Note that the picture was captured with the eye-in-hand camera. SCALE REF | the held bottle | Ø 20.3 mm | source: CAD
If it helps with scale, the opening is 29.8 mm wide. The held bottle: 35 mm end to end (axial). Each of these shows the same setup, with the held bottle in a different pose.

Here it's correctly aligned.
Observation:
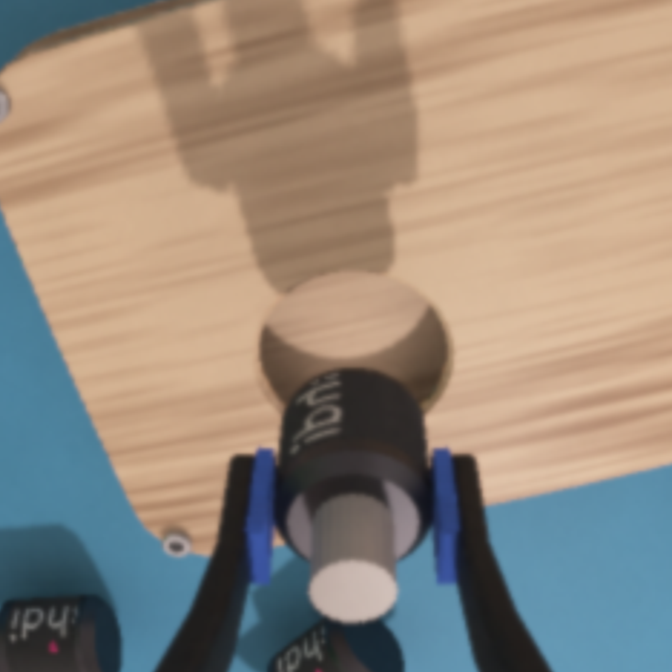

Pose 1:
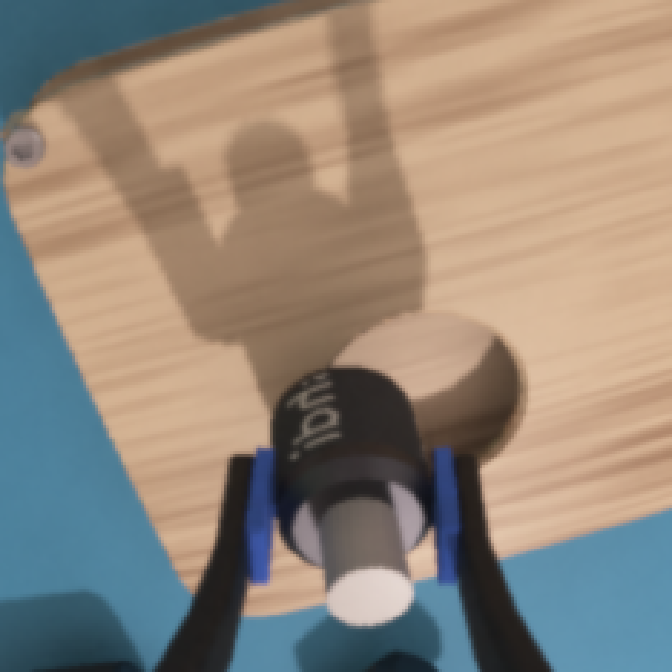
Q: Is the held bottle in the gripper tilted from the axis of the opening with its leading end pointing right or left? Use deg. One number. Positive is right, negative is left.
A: 0
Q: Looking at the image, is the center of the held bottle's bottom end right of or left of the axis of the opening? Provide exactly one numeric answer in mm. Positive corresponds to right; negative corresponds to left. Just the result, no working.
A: -11.9
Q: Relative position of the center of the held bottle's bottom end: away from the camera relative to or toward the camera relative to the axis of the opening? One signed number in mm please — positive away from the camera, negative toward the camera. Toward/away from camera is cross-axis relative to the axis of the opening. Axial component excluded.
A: -2.8

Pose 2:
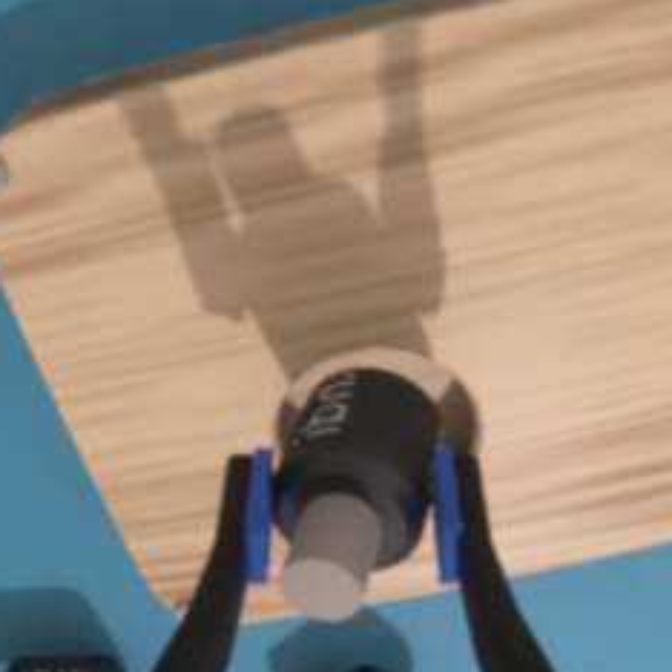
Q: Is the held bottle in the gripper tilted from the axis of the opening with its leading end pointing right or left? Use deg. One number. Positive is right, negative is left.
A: 12
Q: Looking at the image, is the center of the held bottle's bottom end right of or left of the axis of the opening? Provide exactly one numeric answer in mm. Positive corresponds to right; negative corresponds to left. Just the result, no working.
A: -0.1
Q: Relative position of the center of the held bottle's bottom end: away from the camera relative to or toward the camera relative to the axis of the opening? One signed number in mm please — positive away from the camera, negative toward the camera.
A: -5.6

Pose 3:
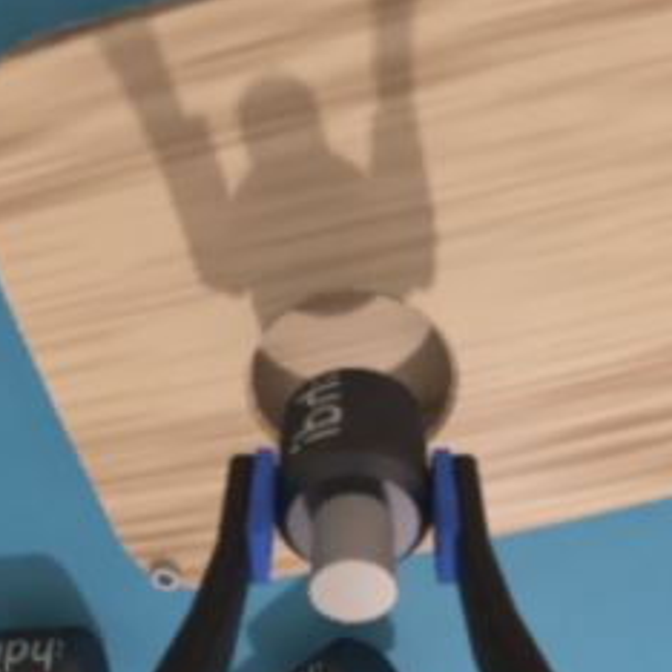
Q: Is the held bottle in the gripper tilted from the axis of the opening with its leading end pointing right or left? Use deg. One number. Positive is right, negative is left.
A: 0
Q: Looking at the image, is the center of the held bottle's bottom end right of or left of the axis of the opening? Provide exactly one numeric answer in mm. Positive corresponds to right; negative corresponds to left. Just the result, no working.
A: 0.2
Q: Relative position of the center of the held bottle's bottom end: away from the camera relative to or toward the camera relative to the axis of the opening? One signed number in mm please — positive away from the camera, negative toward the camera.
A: 2.0

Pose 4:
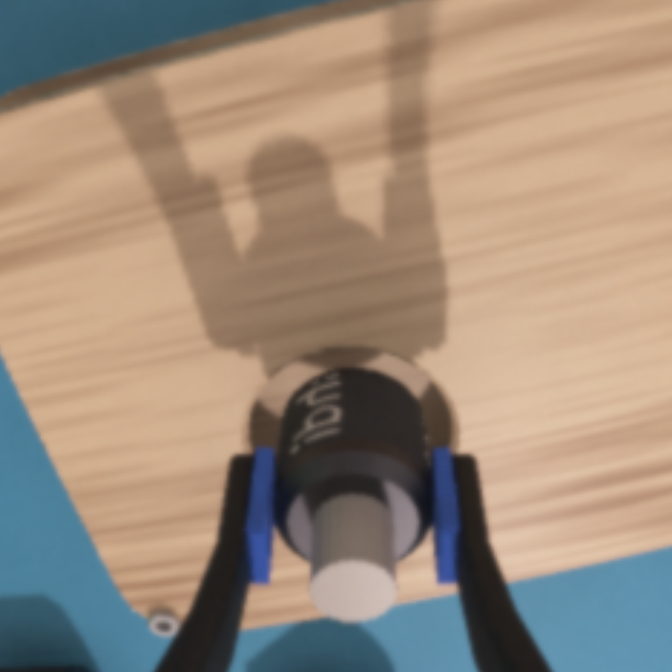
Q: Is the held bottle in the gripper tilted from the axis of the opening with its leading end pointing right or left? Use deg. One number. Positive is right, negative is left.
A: 0
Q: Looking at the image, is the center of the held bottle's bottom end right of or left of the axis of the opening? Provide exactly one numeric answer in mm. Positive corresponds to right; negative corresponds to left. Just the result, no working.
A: 0.4
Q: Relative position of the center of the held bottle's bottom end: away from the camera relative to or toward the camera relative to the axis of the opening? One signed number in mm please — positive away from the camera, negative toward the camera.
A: -3.6

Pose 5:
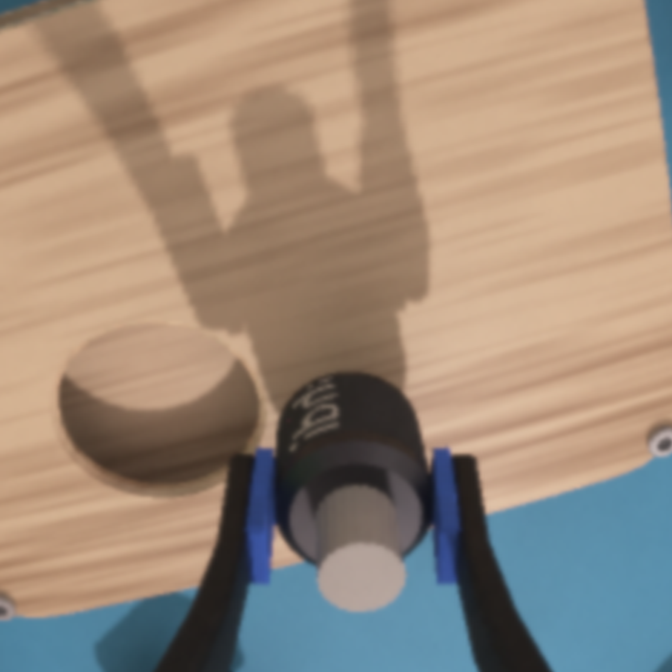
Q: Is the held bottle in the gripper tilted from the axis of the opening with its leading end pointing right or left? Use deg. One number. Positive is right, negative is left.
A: 3
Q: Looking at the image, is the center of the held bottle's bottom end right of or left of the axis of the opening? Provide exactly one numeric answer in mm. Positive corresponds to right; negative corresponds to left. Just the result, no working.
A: 27.2
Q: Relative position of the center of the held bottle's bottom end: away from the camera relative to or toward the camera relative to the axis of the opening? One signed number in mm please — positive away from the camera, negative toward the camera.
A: 0.7

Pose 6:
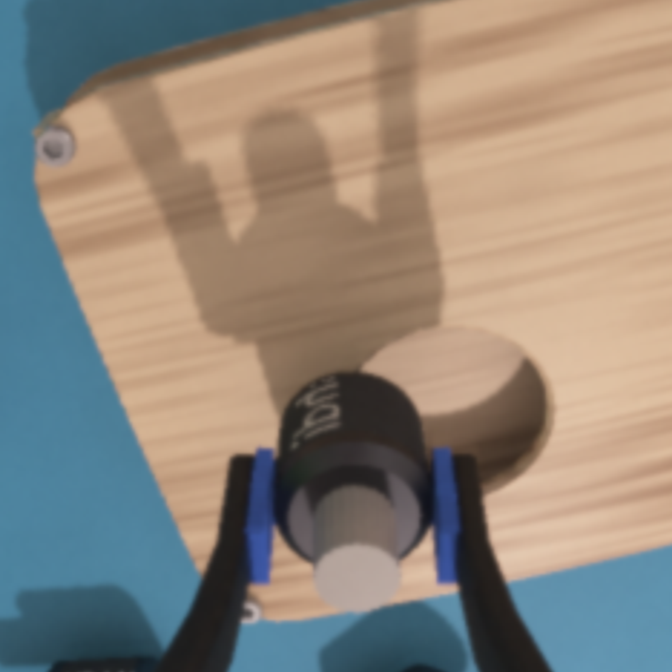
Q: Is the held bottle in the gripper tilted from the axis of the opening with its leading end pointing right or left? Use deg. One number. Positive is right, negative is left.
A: -2
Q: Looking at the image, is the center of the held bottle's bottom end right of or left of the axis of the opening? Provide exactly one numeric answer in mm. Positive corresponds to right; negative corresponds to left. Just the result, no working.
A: -14.0

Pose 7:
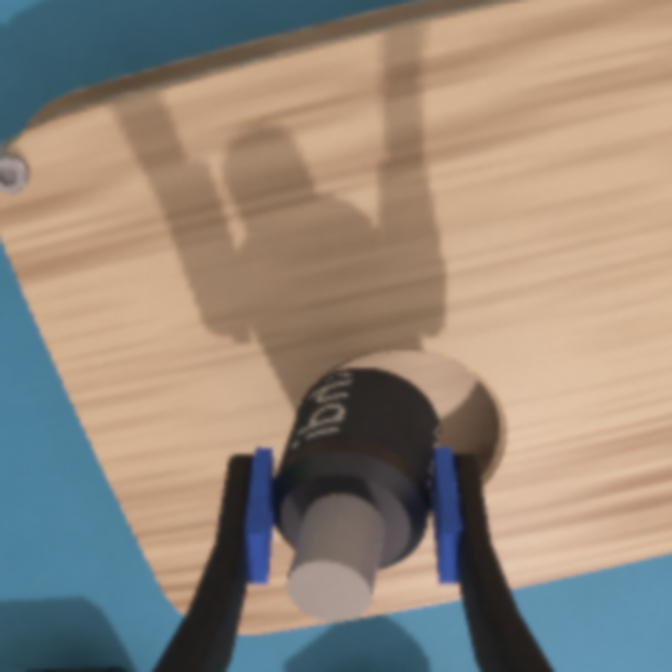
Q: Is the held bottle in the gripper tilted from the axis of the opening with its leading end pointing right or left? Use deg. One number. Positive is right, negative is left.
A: 9
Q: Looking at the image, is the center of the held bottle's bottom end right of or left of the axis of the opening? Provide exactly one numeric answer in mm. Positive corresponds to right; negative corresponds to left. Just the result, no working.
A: -4.1
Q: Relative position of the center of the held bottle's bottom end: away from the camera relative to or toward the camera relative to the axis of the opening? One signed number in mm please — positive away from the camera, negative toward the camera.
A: -5.2
